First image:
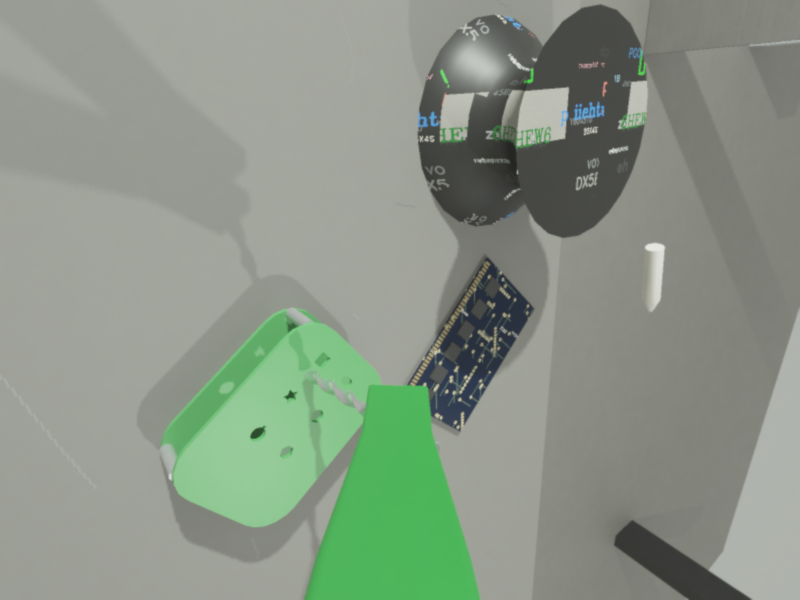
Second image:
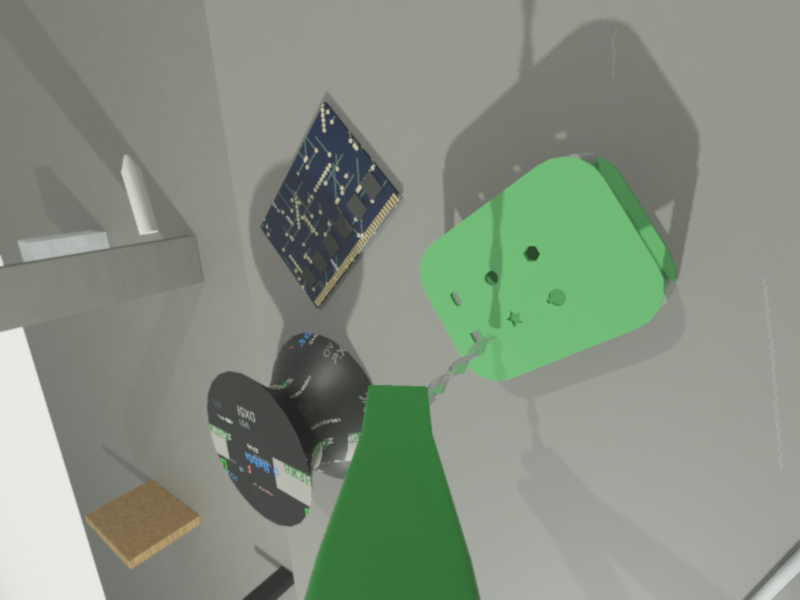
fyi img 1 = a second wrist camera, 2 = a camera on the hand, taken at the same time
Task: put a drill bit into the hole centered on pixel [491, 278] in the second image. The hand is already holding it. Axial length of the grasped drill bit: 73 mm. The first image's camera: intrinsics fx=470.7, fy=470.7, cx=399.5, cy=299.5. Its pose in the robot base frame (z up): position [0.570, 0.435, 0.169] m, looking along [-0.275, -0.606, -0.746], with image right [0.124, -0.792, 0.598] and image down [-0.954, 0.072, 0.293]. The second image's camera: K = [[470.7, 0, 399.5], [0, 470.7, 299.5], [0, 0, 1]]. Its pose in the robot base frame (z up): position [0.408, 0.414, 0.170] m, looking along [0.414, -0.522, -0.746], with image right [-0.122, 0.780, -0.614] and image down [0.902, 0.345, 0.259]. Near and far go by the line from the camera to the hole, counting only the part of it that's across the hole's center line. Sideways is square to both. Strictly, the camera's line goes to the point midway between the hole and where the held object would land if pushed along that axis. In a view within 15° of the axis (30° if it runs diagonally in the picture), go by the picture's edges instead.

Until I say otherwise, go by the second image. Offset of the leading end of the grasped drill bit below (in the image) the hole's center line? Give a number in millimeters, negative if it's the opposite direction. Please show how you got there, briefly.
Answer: Leading end at [491, 337], hole at [491, 278]
Gap along the axis ≈ 2.3 mm
Pushed straight in, it lands at [494, 335]
Its miss has a component of 51.6 px down in the image
Scale that way ≈ 2.74 px/mm
Offset = 51.6 / 2.74 = 18.8 mm
So: 18.8

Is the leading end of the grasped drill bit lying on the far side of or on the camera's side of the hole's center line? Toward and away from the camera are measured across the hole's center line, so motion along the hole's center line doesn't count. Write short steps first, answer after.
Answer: The second image: leading end at [491, 337], hole at [491, 278]
The first image: leading end at [309, 373], hole at [317, 416]
Let g be the gap along the axis, d the offset away from the second image's camera, and s the offset downward in the second image
s ≈ 18.8 mm
In the second image it looks 9.3 mm out along the axis: 0.51 g + 0.86 d - 0.09 s = 9.3
In the first image it looks -13.6 mm out along the axis: 0.67 g - 0.1 d - 0.74 s = -13.6
Solving: g = 2.2 mm, d = 11.5 mm
So: Far side

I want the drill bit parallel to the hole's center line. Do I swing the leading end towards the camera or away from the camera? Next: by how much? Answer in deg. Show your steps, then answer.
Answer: Leading end at [491, 337]
30 mm back along its center line: [447, 378]
If it were straight, that would be at [448, 367]
The difference has a component of 6.9 px away from the camera
At about 2.34 px/mm, that's 6.9 / 2.34 = 2.9 mm
Its rear end leans asin(2.9 / 30) = 6° that way, so its leading end points towards the camera
So: Away, 6°

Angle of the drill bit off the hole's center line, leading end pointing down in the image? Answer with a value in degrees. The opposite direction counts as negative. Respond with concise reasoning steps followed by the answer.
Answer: Leading end at [491, 337]
30 mm back along its center line: [447, 378]
If it were straight, that would be at [448, 367]
The difference has a component of 9.8 px down in the image
At about 3.13 px/mm, that's 9.8 / 3.13 = 3.1 mm
Its rear end leans asin(3.1 / 30) = 6° that way, so its leading end points up in the image
So: -6

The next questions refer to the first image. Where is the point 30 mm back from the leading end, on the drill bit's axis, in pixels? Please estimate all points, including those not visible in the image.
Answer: [349, 398]

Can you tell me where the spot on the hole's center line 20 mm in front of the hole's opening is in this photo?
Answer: [342, 441]

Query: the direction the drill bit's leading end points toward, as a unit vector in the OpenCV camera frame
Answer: [-0.60, -0.15, 0.78]

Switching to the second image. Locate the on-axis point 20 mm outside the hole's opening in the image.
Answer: [462, 291]

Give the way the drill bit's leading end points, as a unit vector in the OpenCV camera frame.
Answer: [0.62, -0.39, 0.68]

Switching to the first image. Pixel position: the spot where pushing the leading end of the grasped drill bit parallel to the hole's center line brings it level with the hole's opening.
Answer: [306, 371]
